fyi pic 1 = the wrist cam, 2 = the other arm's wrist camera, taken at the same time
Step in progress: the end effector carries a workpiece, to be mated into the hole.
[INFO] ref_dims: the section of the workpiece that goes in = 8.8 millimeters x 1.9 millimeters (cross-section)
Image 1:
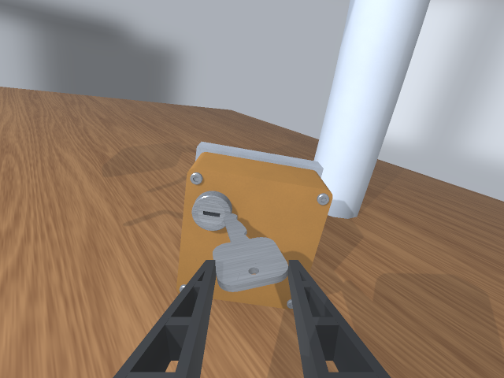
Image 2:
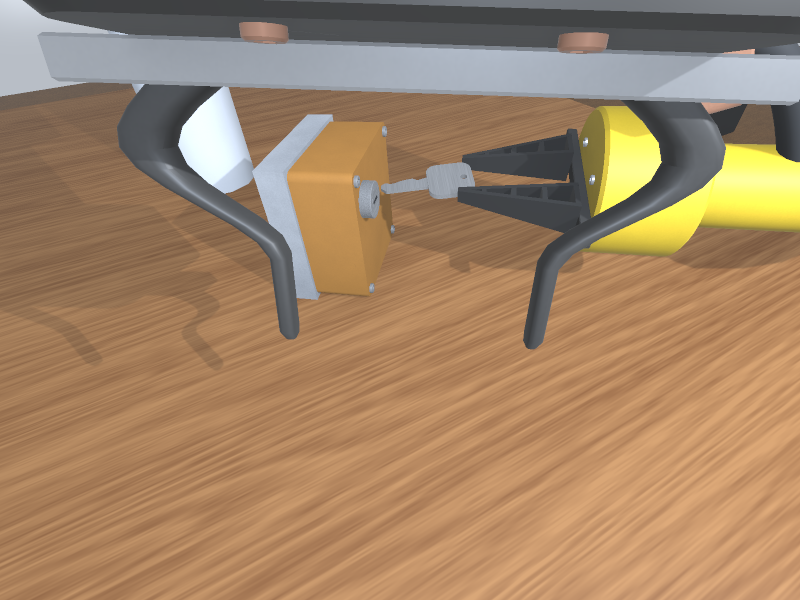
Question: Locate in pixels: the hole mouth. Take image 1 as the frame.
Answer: (211, 214)
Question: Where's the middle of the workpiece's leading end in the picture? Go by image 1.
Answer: (230, 215)
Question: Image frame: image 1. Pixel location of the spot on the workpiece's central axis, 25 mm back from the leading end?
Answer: (240, 239)
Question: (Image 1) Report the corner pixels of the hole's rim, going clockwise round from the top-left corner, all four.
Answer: (203, 210), (220, 213), (219, 217), (202, 214)
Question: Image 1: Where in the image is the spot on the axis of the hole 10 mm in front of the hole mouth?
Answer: (208, 222)
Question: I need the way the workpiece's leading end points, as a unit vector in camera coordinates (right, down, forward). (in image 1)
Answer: [-0.25, -0.35, 0.90]
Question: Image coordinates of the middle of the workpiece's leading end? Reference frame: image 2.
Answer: (381, 188)
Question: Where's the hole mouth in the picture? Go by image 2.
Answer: (375, 199)
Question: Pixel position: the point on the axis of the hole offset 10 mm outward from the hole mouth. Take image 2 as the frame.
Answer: (392, 200)
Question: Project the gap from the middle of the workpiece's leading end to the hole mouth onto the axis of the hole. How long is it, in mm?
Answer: 1.2 mm
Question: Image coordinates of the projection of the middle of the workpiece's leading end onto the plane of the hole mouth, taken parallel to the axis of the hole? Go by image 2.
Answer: (379, 188)
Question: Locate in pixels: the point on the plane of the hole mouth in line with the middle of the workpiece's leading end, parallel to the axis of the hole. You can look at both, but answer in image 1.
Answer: (230, 214)
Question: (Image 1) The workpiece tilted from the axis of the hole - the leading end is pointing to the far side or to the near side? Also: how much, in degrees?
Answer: 4° to the far side
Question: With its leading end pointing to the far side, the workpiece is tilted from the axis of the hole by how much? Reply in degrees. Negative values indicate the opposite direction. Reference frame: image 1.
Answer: +4
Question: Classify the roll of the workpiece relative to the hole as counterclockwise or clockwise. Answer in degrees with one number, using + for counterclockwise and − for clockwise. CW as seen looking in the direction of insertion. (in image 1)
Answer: +13
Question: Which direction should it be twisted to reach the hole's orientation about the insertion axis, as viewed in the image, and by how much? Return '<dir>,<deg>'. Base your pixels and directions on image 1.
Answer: clockwise,13
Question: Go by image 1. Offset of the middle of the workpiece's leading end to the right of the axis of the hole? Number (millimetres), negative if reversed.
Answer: +10.3
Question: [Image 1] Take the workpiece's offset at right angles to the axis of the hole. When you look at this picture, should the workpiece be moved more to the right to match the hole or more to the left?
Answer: left
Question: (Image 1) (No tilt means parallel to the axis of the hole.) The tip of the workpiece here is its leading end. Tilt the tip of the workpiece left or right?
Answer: Right
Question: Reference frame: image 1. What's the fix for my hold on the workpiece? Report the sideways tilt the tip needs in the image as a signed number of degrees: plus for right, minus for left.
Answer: 14°
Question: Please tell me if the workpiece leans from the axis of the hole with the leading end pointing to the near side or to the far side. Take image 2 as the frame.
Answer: near side
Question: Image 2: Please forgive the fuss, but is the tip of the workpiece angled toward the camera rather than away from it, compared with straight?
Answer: Yes
